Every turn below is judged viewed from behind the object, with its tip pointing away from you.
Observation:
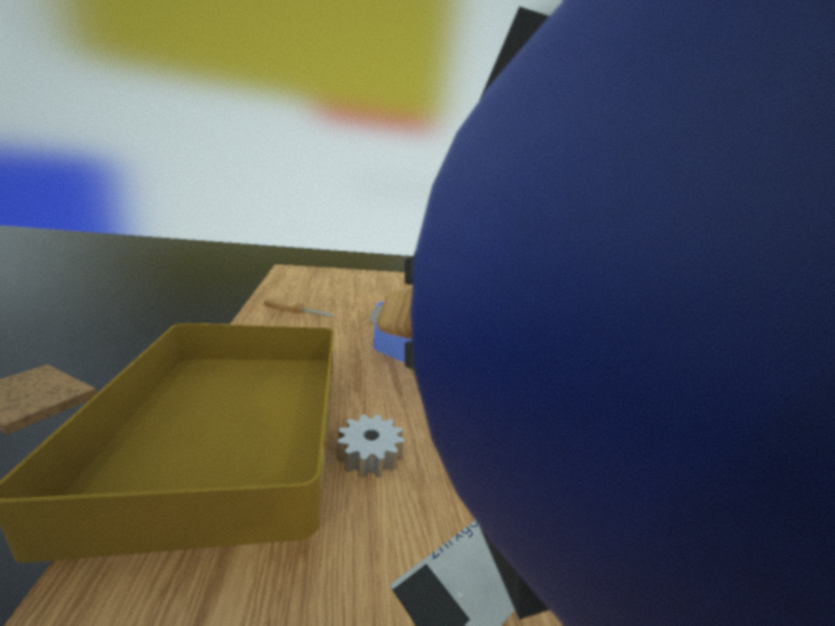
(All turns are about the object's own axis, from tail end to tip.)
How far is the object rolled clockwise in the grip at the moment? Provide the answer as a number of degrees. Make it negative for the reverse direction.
19.7
